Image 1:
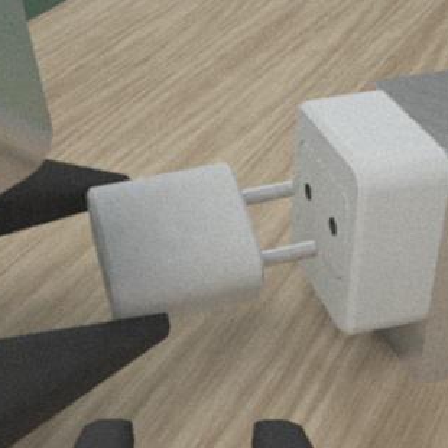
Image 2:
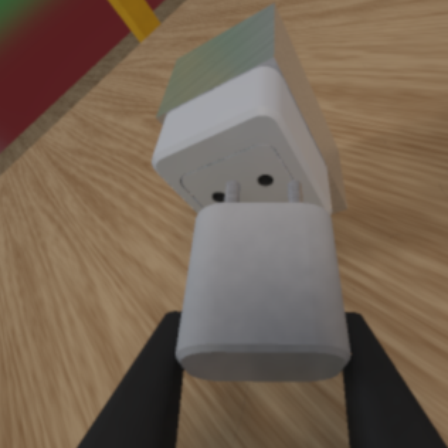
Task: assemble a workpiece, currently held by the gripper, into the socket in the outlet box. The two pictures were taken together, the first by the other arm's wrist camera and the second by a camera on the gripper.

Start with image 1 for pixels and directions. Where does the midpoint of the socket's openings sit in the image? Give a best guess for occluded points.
[320, 208]
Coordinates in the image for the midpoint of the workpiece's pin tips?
[304, 217]
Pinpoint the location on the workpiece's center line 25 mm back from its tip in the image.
[215, 236]
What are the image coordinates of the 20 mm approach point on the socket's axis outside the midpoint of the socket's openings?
[254, 220]
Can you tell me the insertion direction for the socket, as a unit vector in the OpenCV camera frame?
[0.97, -0.17, 0.19]
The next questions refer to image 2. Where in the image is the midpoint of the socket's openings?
[241, 189]
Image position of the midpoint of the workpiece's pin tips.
[263, 183]
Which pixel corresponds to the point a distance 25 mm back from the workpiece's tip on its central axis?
[263, 250]
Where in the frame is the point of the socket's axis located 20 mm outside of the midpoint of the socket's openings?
[237, 233]
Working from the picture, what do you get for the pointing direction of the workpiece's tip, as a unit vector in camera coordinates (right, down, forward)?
[0.01, -0.81, 0.59]
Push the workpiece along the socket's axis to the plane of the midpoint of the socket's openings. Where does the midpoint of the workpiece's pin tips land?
[264, 162]
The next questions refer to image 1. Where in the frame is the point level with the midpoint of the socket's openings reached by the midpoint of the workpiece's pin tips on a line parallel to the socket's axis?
[339, 211]
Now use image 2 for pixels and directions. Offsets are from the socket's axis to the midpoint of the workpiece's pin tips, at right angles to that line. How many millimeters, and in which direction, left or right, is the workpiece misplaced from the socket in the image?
7.2 mm, right
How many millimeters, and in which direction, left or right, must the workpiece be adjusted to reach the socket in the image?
7.2 mm, left
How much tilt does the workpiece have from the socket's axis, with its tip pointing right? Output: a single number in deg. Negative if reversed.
-1.3
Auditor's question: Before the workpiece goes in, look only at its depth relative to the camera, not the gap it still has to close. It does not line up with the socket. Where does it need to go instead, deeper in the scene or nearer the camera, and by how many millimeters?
Deeper in the scene, 12.9 mm
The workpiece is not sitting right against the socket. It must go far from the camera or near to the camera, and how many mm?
Far from the camera, by 12.9 mm.
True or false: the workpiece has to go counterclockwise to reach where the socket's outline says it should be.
True.
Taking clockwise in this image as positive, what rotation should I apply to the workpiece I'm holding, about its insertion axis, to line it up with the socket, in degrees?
-27.6°
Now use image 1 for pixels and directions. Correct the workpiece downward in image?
No
